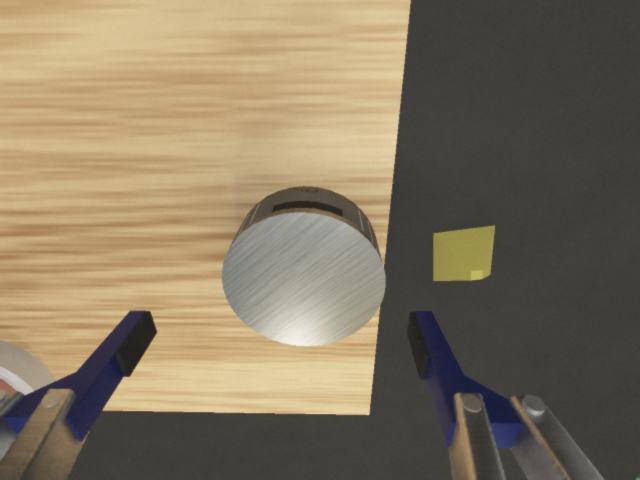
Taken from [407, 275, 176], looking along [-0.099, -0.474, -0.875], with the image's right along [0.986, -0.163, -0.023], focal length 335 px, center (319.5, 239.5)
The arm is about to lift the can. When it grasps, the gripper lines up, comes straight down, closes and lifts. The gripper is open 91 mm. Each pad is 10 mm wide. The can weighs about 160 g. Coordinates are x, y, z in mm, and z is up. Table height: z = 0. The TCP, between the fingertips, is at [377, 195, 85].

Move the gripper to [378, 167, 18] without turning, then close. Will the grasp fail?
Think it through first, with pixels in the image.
Open fingertips: [228, 275] and [386, 275]
Their height above the table: 18 mm
Way in: clear.
The fingers overlap it by 17 mm from their tips.
Width at the pads: 84 mm
Once gripped, the pads press on it head-on.
Weight: about 160 g
Center of mass: [305, 268], 5 mm horizontally from the middle of where it's gripped
The pads can hold that.
Answer: No.

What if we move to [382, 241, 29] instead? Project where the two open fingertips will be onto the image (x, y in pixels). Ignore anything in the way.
[182, 153] and [389, 151]

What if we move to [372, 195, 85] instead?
[142, 322] and [394, 323]
